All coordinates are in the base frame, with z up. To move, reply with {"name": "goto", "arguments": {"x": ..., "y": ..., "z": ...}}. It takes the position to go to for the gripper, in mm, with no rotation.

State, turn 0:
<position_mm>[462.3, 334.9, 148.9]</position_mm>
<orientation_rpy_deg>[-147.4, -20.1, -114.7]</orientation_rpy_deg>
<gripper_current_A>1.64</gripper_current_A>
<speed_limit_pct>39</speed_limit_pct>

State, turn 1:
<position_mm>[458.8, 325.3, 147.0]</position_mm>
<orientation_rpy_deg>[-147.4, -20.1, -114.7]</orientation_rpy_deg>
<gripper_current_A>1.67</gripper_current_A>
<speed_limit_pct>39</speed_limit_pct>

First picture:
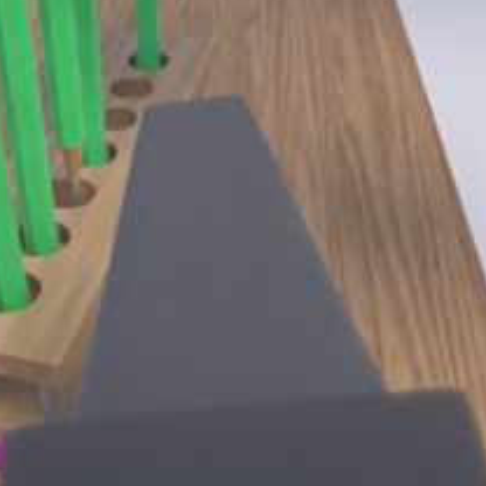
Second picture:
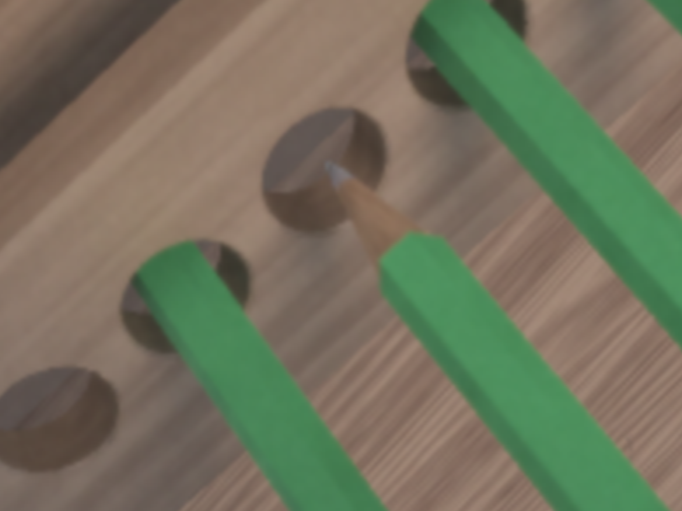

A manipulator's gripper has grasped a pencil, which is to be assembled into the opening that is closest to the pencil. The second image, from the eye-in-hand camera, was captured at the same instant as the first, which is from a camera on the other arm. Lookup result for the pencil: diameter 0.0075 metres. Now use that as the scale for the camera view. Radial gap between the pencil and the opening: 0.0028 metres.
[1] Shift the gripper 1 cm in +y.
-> {"name": "goto", "arguments": {"x": 458.8, "y": 335.3, "z": 147.0}}

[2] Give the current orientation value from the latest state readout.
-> [-147.4, -20.1, -114.7]

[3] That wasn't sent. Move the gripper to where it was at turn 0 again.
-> {"name": "goto", "arguments": {"x": 462.3, "y": 334.9, "z": 148.9}}
